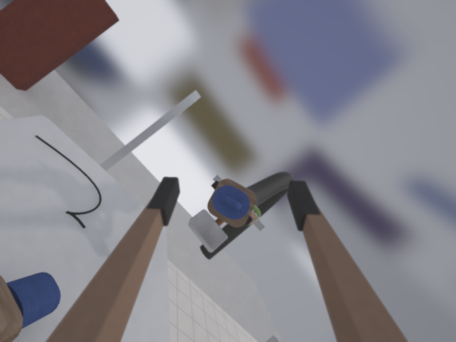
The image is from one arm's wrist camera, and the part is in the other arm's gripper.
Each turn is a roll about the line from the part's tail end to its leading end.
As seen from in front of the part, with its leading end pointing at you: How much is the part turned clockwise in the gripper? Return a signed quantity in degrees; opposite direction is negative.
-18.5

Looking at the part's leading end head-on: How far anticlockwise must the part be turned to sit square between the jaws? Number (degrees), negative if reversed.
-18.5

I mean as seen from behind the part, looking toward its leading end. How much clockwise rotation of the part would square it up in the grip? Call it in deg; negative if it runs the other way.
-18.5

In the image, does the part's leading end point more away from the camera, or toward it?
toward

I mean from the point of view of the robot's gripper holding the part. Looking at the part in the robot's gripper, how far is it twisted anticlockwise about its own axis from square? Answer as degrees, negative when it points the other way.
-18.5
